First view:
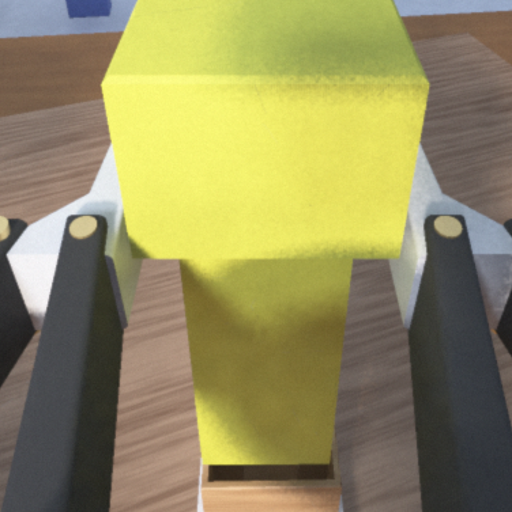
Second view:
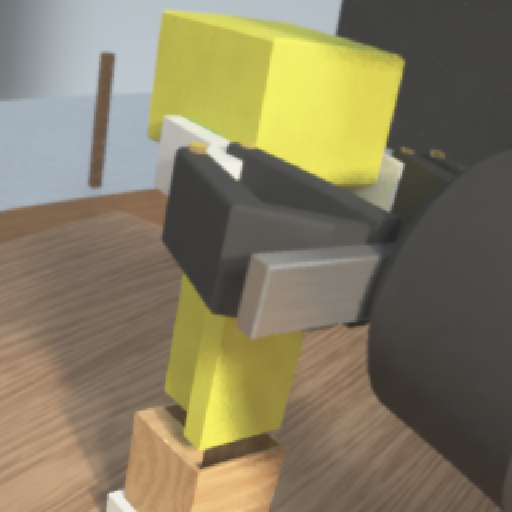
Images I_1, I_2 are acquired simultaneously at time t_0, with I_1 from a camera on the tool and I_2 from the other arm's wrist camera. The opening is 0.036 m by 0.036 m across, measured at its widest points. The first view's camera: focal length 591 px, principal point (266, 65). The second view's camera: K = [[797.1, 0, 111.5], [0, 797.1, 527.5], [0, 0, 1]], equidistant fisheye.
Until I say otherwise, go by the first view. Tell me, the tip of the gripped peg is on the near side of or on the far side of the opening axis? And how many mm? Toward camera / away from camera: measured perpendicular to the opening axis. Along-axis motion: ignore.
far side, 1 mm
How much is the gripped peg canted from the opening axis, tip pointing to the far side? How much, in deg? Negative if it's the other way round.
0
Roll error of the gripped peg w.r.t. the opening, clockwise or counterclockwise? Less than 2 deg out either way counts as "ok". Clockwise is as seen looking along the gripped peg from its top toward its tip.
ok
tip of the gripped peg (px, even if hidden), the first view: (266, 402)
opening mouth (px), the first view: (270, 415)
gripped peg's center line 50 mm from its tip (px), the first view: (265, 296)
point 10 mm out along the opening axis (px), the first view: (270, 397)
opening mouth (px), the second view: (211, 428)
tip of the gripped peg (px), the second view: (210, 414)
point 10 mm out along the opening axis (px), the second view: (216, 405)
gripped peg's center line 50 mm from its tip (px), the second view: (236, 286)
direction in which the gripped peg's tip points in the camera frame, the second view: [-0.10, 0.74, 0.67]
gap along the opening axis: 6 mm
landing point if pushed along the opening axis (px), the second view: (207, 428)
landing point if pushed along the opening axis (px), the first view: (266, 413)
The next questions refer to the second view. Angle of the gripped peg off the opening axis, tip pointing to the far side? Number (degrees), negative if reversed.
0
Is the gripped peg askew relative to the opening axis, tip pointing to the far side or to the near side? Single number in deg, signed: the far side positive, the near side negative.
0
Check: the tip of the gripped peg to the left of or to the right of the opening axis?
left
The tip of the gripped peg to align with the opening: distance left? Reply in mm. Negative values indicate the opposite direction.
-1
